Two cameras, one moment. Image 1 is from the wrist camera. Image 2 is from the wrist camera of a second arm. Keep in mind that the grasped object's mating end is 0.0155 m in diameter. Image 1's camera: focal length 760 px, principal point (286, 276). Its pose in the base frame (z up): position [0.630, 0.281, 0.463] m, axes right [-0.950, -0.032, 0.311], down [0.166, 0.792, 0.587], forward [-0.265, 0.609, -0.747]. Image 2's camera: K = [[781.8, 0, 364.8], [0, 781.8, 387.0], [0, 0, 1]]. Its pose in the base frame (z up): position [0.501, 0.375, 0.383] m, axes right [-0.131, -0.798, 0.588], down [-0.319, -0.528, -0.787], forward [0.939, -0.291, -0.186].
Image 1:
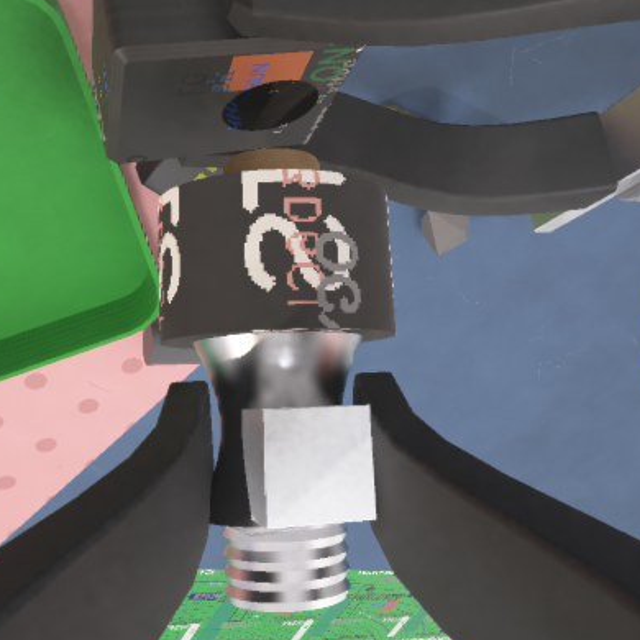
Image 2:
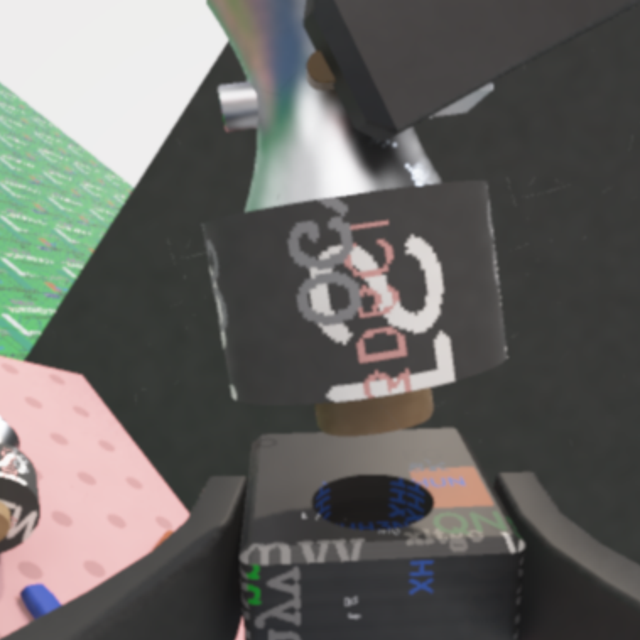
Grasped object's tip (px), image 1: (271, 163)
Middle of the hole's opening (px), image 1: (270, 106)
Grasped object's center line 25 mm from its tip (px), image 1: (277, 318)
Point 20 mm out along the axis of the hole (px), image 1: (299, 218)
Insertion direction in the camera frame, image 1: [-0.23, -0.94, 0.24]
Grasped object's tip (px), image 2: (376, 421)
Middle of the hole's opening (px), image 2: (372, 500)
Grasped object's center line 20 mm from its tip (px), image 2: (354, 271)
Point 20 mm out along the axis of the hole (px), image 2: (373, 357)
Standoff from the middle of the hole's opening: 10.3 mm
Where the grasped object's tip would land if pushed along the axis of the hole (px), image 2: (375, 491)
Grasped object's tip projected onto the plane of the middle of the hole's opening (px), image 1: (256, 106)
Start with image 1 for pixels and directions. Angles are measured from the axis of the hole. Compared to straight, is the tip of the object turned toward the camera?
Yes
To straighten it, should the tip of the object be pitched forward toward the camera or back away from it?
The tip should be pitched back away from the camera.
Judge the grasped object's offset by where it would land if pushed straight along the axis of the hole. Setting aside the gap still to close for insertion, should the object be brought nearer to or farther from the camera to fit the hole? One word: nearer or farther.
farther
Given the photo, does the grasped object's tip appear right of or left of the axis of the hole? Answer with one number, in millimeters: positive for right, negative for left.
-2.2
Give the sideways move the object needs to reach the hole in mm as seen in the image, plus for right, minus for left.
+2.2 mm
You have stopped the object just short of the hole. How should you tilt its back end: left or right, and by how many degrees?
Right, 11°
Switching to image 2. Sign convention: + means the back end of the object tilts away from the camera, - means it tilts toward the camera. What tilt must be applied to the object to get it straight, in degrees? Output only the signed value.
-9
